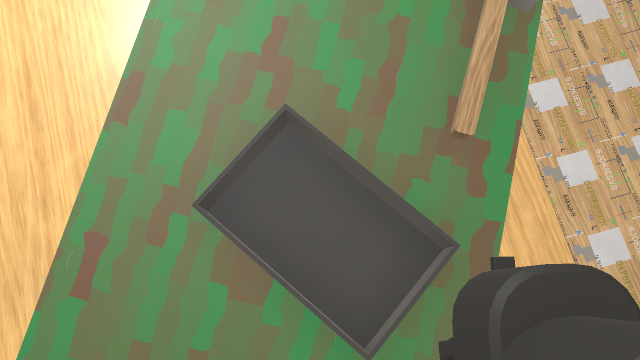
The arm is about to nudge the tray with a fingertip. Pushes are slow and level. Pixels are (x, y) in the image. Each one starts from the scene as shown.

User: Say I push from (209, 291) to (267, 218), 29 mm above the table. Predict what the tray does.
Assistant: It slides, and turns clockwise by about 20° (seen from above).

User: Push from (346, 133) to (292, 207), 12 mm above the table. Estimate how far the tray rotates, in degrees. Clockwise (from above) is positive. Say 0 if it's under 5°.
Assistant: -29

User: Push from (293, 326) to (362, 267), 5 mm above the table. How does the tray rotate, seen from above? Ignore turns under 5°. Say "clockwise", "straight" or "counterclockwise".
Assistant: counterclockwise

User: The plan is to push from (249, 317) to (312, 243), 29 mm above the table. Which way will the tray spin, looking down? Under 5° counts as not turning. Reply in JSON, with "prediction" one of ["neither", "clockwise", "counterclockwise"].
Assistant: {"prediction": "neither"}

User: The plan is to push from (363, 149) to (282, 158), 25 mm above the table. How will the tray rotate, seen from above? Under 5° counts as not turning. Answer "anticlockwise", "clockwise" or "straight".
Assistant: anticlockwise

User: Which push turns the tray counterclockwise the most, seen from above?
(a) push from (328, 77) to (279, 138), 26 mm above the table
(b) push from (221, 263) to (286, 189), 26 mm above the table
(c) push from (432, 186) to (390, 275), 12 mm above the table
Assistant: (a)
